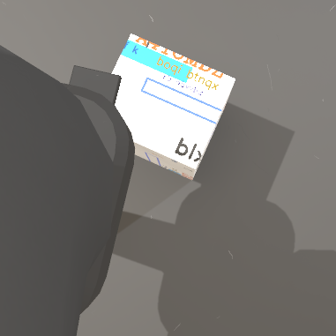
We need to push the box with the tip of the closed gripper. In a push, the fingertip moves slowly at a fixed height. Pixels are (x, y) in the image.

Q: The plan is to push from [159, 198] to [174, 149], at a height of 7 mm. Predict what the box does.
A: It slides, and turns counterclockwise by about 15° (seen from above).
